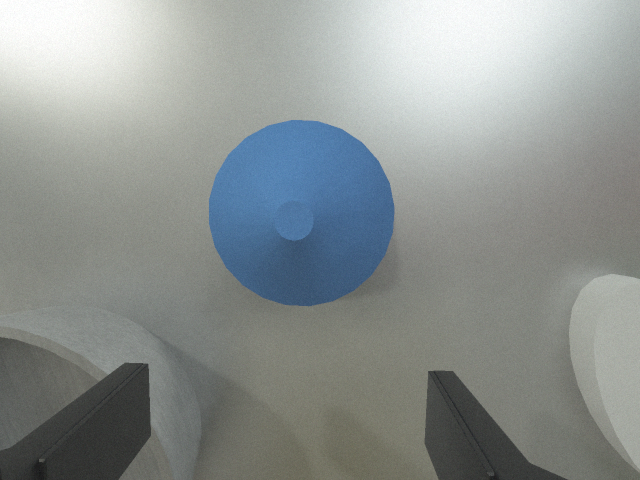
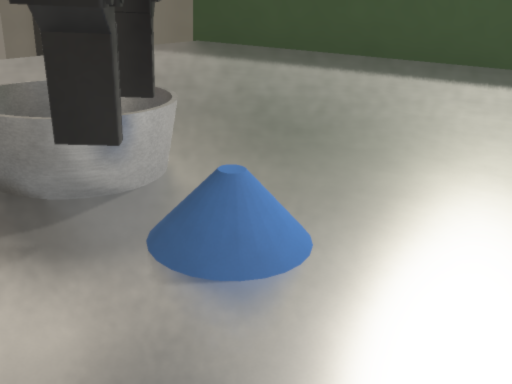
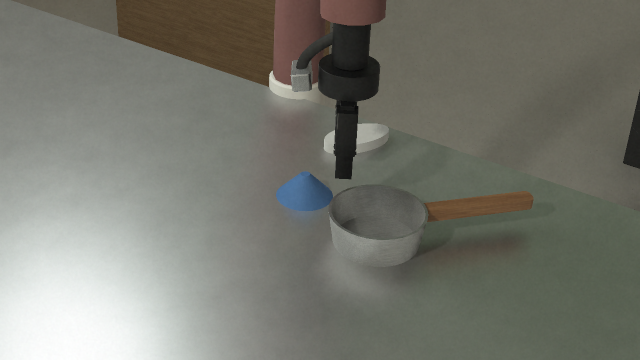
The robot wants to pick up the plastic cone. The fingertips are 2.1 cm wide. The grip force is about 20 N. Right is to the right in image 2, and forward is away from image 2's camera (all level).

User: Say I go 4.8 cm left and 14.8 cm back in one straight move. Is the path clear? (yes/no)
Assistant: yes
